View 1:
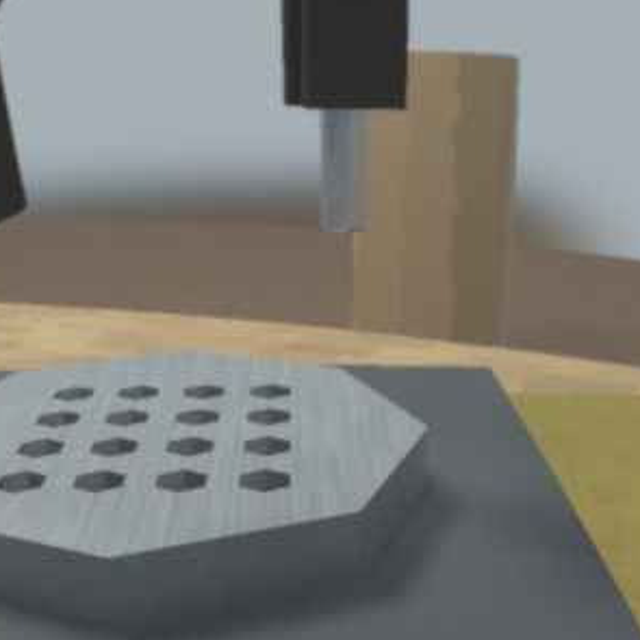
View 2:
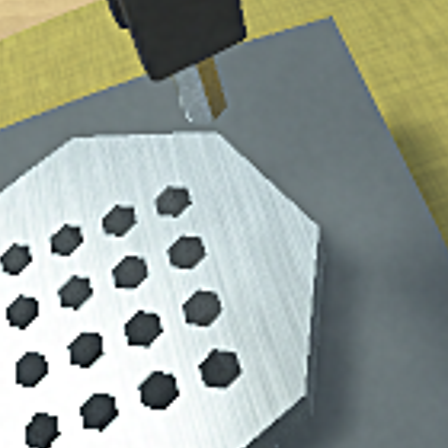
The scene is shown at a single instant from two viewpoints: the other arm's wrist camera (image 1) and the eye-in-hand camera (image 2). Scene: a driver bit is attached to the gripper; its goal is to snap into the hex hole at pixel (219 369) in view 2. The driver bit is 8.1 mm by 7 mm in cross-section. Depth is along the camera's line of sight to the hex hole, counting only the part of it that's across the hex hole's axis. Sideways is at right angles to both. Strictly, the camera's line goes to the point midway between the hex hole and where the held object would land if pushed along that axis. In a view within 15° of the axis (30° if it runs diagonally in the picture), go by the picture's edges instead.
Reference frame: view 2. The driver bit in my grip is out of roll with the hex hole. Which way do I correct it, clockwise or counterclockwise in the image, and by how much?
Clockwise, by 12°.
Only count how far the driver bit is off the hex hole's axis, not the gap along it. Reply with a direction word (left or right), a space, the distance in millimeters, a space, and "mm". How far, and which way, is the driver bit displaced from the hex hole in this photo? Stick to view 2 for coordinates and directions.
right 16.3 mm
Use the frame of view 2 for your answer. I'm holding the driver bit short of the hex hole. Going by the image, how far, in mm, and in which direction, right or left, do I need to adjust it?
16.3 mm, left
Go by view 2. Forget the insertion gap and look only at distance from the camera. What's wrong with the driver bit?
Too far from the camera.
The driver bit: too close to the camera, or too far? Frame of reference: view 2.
Too far
